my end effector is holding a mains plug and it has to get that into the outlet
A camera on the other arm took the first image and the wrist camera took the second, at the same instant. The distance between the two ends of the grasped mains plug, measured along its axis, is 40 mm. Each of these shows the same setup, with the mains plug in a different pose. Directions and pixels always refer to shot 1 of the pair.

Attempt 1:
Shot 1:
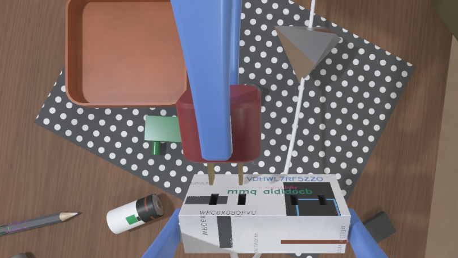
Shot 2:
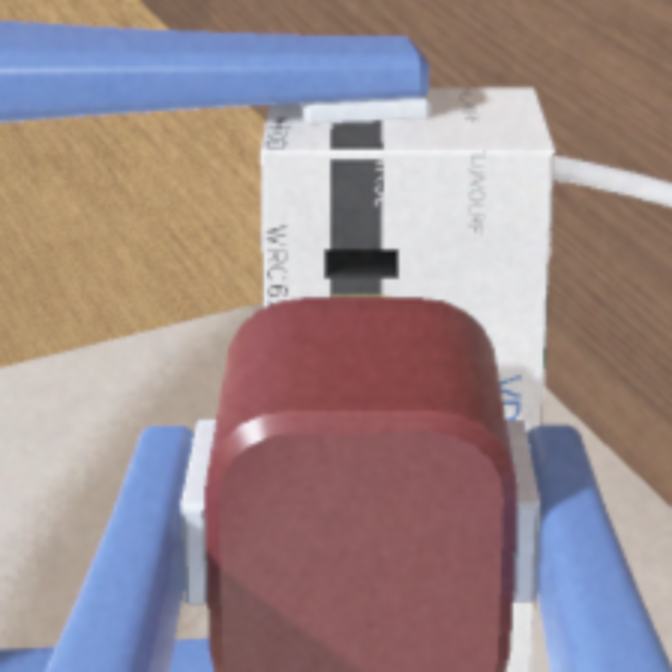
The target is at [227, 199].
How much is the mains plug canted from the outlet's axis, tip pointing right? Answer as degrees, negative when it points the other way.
0.0

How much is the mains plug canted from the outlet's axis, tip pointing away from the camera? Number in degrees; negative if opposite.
0.0

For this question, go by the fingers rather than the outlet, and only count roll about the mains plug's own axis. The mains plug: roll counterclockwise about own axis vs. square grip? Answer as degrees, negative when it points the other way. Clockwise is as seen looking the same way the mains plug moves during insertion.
0.0
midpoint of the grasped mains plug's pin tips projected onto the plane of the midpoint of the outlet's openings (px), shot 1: [227, 199]
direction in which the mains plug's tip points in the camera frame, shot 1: [0.00, 0.88, 0.47]

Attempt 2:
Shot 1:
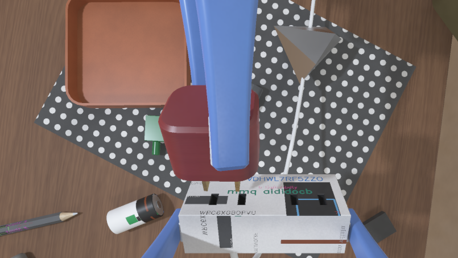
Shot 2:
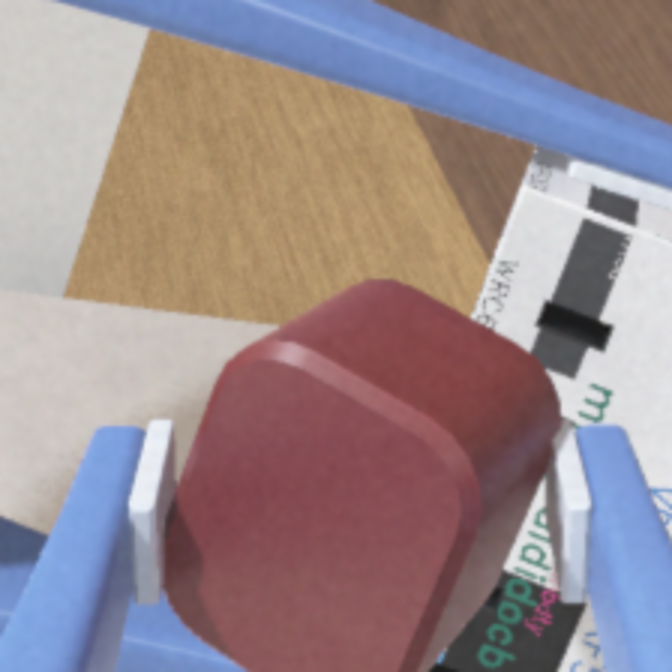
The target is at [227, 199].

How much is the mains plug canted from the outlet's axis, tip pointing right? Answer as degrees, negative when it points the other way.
+2.5

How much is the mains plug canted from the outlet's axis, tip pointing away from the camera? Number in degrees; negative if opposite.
+14.4

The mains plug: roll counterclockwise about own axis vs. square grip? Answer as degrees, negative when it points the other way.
-21.4
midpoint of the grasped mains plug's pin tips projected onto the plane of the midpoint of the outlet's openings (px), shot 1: [224, 210]
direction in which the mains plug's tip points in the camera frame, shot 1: [0.00, 0.73, 0.68]

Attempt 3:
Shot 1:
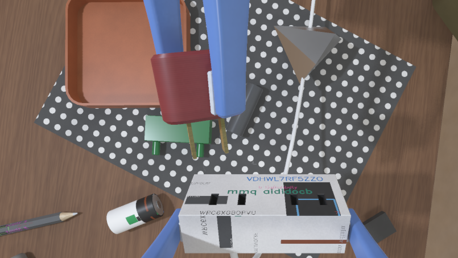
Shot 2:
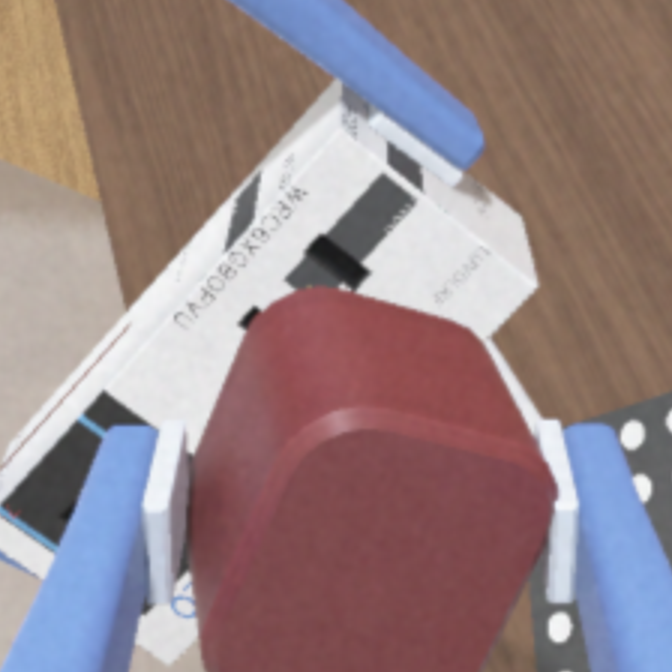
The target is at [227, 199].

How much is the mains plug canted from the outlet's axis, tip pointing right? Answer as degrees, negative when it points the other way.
+3.5

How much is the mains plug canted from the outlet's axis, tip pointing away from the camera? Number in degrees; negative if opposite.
-10.6

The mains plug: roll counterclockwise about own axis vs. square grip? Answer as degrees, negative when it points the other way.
-22.3
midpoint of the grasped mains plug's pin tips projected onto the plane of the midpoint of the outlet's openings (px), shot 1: [215, 202]
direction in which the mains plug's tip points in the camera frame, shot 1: [0.09, 0.95, 0.31]

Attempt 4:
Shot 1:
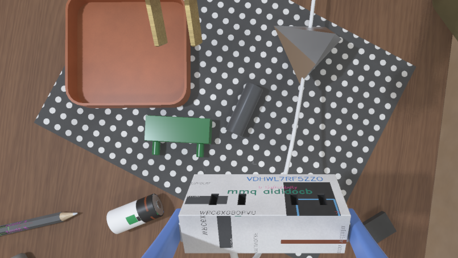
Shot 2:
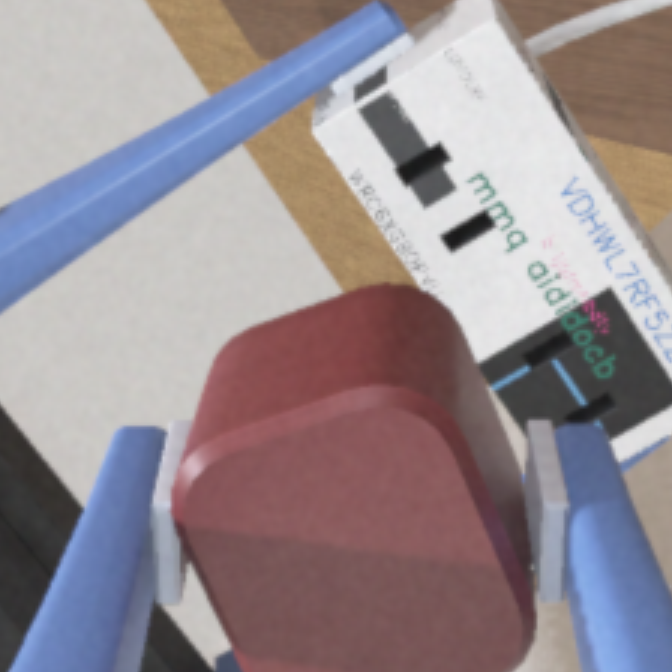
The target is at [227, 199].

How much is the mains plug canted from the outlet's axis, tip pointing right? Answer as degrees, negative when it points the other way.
+2.4

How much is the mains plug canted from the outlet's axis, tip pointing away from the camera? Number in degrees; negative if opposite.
+0.8

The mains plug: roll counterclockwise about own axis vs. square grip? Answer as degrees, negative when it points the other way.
+22.2
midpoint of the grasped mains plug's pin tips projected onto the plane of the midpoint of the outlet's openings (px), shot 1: [199, 205]
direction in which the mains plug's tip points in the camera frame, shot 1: [0.04, 0.87, 0.49]

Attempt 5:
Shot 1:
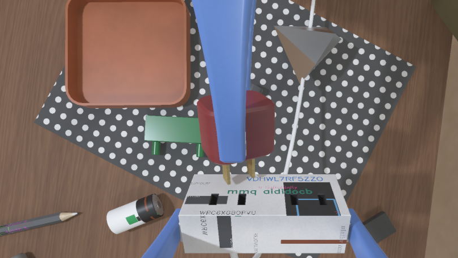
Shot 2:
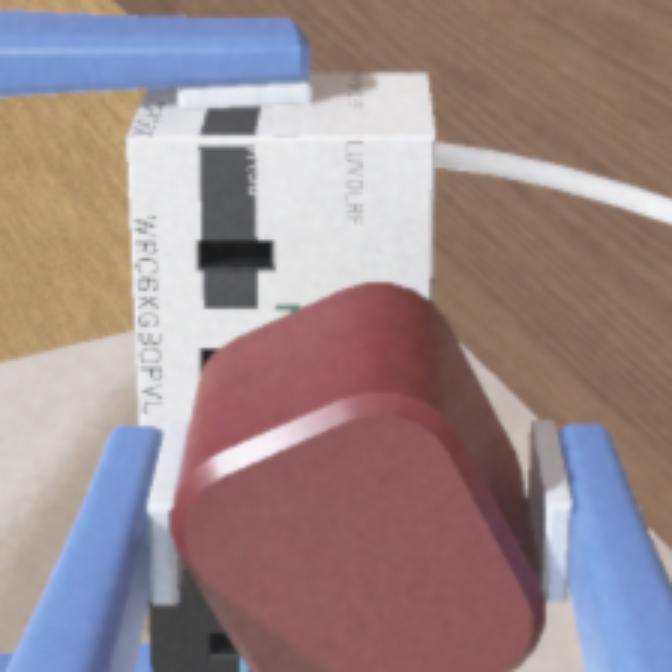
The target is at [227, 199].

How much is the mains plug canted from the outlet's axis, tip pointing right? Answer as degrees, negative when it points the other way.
0.0

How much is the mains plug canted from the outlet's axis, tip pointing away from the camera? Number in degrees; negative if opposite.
0.0

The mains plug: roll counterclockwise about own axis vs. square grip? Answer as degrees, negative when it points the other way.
+26.4
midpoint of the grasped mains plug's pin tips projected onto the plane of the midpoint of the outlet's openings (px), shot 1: [239, 182]
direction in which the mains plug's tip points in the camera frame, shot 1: [0.00, 0.88, 0.47]

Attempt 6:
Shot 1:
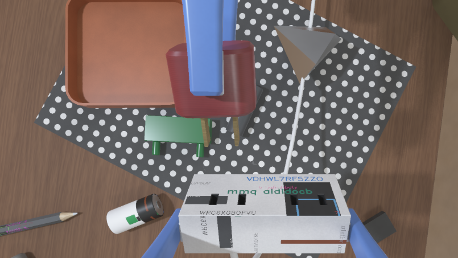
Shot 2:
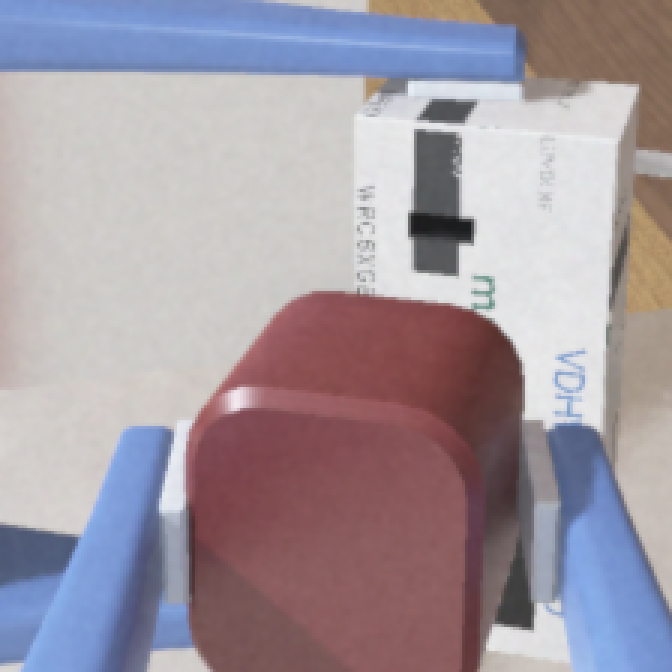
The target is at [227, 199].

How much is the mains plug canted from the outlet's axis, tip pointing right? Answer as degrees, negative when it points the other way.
+1.8

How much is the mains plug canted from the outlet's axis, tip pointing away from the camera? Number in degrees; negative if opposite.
-1.1

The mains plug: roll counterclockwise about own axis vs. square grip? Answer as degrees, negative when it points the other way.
-0.6
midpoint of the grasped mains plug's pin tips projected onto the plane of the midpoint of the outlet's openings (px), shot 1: [226, 193]
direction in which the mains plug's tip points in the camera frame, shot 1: [0.03, 0.89, 0.46]
